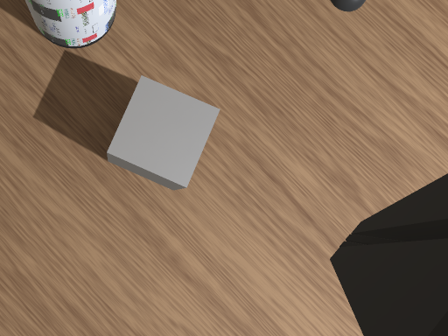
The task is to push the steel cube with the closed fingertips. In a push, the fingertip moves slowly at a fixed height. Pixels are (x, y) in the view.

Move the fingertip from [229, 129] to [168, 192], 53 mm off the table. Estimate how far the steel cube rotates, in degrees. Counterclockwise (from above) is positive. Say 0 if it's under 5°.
-16
